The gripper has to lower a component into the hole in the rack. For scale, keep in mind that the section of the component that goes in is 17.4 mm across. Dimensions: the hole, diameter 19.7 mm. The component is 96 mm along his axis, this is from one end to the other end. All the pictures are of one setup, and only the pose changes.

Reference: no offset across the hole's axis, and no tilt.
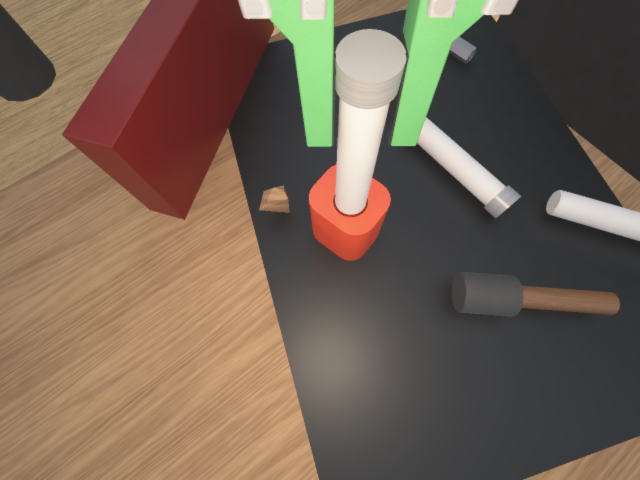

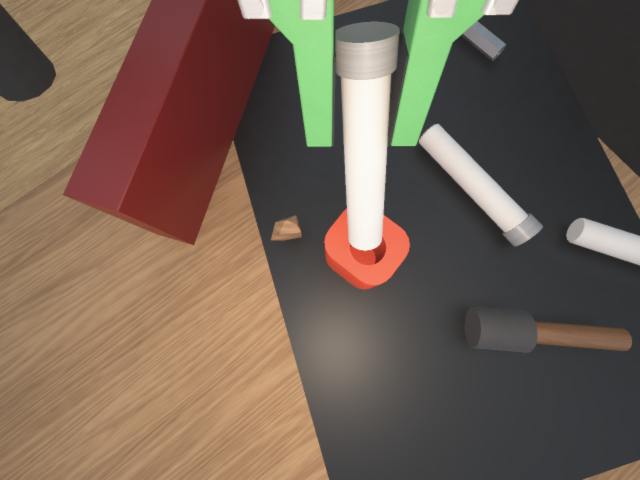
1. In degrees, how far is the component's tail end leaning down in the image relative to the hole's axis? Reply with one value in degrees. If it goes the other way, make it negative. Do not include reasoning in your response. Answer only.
-32
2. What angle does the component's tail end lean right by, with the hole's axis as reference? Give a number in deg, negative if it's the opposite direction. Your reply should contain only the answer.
-4
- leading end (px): (365, 239)
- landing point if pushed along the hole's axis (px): (363, 241)

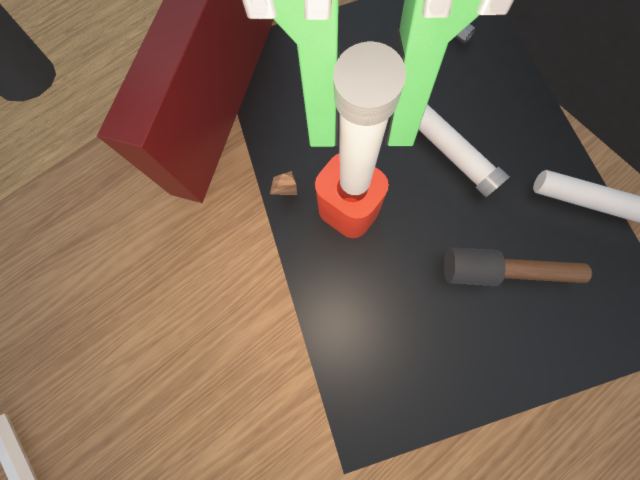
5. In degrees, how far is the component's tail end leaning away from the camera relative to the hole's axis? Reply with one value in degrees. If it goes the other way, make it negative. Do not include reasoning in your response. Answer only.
-6
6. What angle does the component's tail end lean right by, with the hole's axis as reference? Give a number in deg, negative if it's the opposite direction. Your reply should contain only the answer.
0
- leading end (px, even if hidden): (355, 180)
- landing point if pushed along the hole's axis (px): (353, 193)

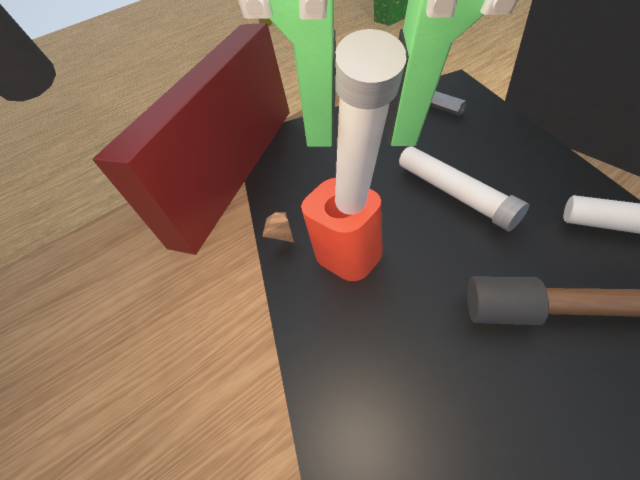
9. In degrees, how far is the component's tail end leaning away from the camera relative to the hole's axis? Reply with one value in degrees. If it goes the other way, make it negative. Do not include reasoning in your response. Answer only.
-20
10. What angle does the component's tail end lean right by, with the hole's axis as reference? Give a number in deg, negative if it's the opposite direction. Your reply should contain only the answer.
6
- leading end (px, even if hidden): (350, 201)
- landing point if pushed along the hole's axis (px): (351, 205)

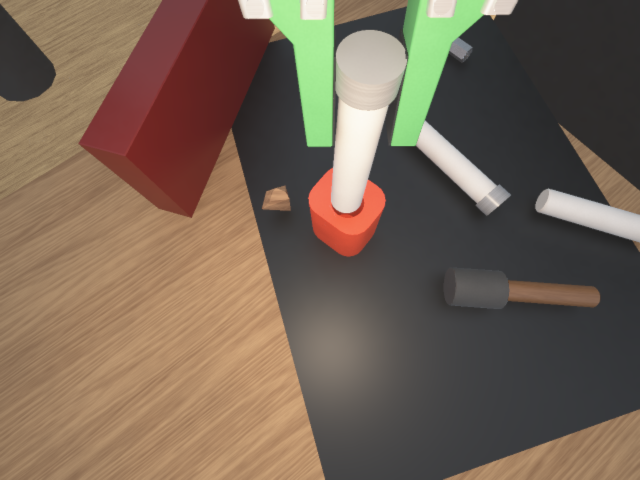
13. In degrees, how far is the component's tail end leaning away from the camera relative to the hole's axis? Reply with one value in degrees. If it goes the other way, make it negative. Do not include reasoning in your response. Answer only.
1
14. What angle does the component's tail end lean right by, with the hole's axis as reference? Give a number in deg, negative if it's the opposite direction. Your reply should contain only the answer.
2
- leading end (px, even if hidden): (346, 199)
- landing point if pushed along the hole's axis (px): (345, 207)

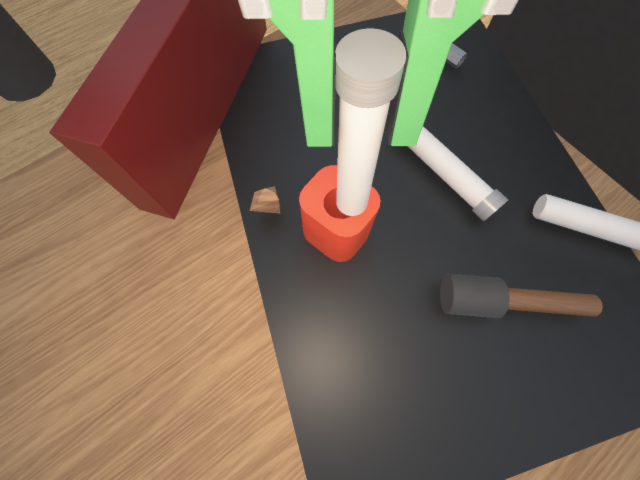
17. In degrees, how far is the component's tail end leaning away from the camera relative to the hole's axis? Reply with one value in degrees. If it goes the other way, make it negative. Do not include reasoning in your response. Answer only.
0
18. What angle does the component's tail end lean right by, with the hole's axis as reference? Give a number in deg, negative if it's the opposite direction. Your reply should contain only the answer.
-2
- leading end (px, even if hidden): (351, 202)
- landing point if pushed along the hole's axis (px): (351, 203)
